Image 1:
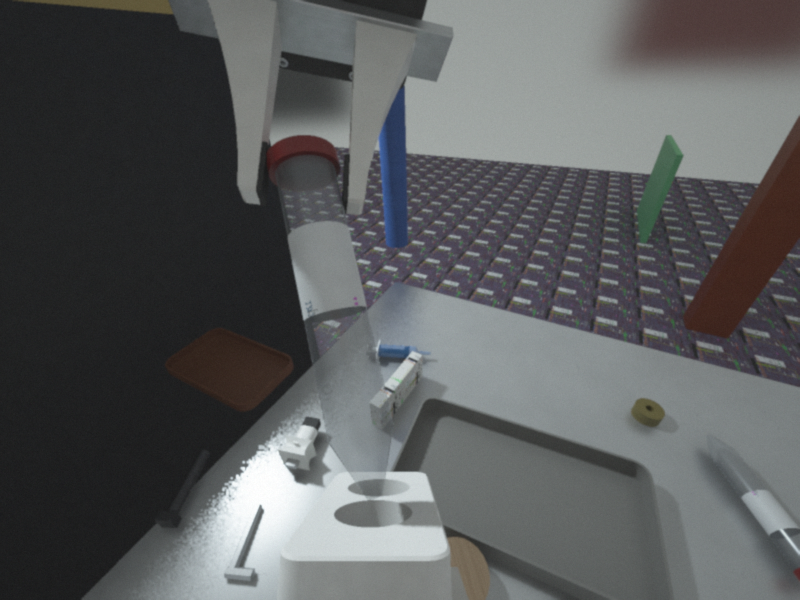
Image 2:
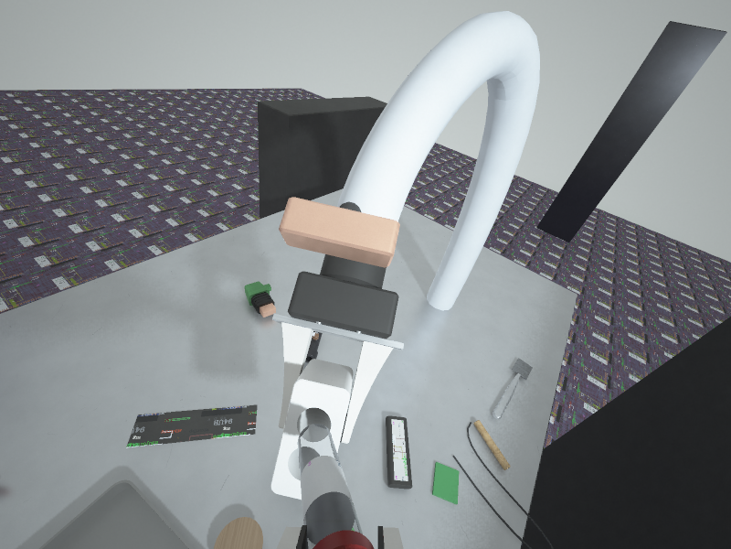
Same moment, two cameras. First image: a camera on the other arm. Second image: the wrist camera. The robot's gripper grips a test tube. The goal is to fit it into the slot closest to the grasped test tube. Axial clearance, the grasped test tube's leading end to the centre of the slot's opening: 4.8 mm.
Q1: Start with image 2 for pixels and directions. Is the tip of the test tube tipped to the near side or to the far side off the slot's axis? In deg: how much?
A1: far side, 7 deg

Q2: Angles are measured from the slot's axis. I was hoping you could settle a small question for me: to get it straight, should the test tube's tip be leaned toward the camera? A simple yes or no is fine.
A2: Yes

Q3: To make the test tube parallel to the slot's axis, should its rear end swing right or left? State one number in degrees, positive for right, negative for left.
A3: -13

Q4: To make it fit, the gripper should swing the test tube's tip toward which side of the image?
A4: Right

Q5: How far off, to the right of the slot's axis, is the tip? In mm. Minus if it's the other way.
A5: 0

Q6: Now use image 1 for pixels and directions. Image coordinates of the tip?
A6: (374, 495)

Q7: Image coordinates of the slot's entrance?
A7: (373, 512)

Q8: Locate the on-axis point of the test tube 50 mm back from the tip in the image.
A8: (342, 345)

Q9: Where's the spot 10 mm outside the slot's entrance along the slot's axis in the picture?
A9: (374, 477)

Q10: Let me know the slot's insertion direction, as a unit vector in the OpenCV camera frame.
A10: [0.00, 0.97, -0.26]

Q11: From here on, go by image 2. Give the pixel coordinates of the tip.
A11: (312, 428)

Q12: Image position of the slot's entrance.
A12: (314, 424)

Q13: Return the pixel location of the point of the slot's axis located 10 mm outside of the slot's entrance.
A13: (311, 431)

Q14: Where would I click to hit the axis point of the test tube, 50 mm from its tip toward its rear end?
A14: (319, 466)

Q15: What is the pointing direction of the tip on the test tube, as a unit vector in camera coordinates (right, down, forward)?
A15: [-0.25, 0.06, 0.97]

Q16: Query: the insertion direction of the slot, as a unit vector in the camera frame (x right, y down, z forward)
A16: [0.00, 0.02, 1.00]

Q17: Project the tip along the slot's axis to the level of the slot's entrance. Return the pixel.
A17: (313, 424)

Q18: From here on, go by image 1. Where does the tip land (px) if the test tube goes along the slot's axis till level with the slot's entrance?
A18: (374, 512)
